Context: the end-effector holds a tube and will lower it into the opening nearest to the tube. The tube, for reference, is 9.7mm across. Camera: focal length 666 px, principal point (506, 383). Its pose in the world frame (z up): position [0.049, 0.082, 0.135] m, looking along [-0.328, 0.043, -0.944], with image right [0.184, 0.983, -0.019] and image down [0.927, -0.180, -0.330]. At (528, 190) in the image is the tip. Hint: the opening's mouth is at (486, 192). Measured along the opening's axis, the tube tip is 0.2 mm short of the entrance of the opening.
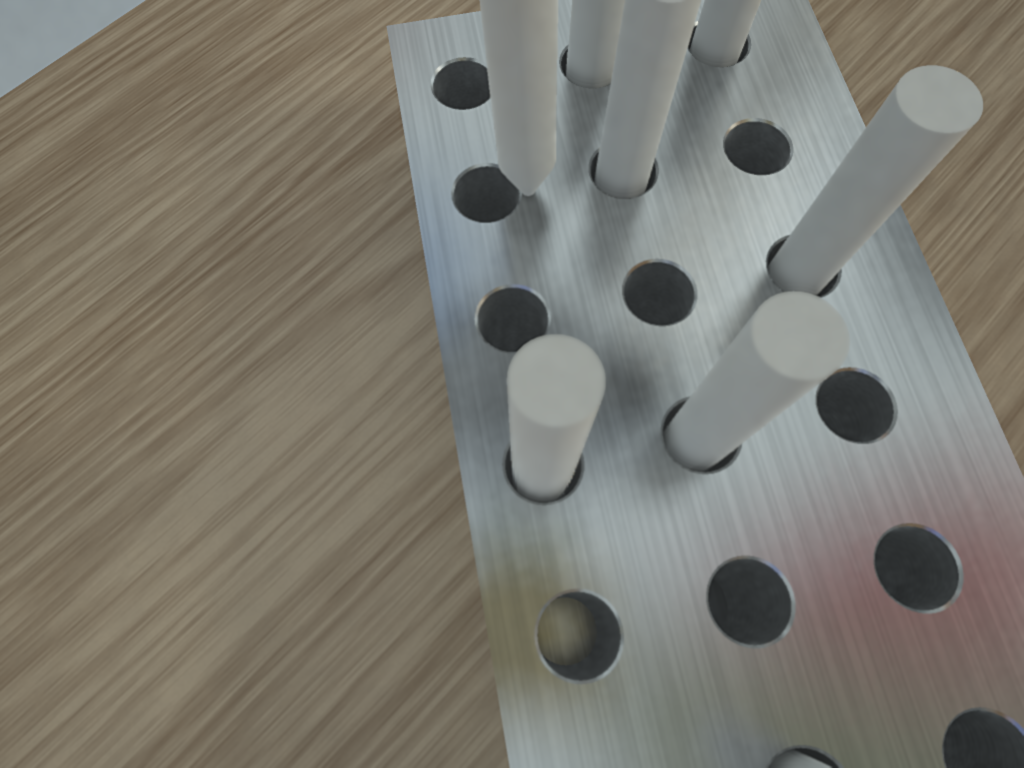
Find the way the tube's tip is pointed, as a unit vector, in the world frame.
[0.01, 0.04, -1.00]
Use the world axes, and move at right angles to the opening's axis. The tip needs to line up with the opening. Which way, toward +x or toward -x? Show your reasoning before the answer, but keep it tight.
Move to the right ≈ -7.5 mm, along [0.16, 0.99, 0.00]
Move away from the viewer ≈ -0.1 mm, along [-0.99, 0.16, 0.00]
x: -7.5 × 0.16 + -0.1 × -0.99 = -1.1 mm
Answer: -x
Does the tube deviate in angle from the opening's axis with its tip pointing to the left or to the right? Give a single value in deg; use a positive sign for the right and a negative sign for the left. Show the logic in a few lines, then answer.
Tip at (528, 190)
30 mm back along its center line: (521, 57)
If it were straight, that would be at (530, 57)
The difference has a component of 9.1 px to the left
At about 7.32 px/mm, that's 9.1 / 7.32 = 1.2 mm
Its rear end leans asin(1.2 / 30) = 2° that way, so its tip points to the right
Answer: 2
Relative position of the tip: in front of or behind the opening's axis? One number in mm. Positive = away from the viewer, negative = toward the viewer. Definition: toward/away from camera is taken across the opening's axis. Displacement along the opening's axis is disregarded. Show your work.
Tip at (528, 190), opening at (486, 192)
Gap along the axis ≈ 0.2 mm
Pushed straight in, it lands at (528, 190)
Its miss has a component of 0.4 px away from the viewer
Scale that way ≈ 4.73 px/mm
Offset = 0.4 / 4.73 = 0.1 mm
Answer: 0.1
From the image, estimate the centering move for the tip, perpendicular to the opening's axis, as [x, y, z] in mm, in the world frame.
[-1.1, -7.4, 0.0]
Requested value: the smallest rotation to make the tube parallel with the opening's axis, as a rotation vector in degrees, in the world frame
[-2, 1, 0]
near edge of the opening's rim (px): (487, 221)
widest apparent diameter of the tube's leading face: 14 px
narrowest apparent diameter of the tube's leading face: 11 px
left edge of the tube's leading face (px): (521, 190)
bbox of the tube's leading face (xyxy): [521, 184, 535, 195]
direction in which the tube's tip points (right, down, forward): [0.06, 0.33, 0.94]
